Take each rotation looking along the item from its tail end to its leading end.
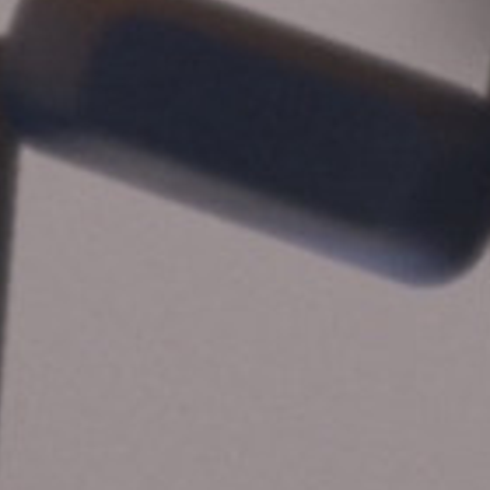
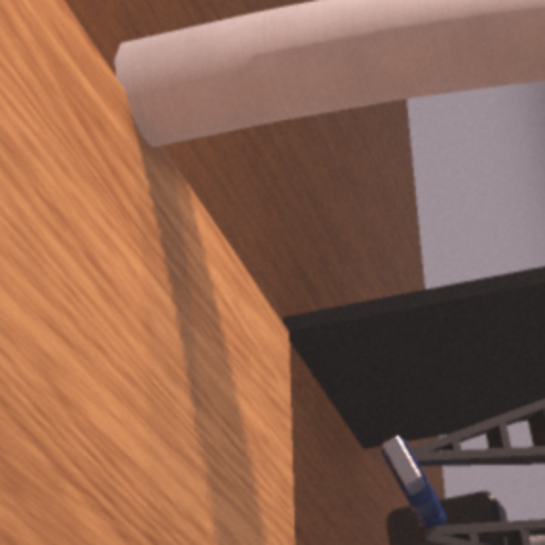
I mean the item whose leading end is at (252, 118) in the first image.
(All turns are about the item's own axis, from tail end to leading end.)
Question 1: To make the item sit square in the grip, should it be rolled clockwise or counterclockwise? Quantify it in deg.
Counterclockwise, 20°
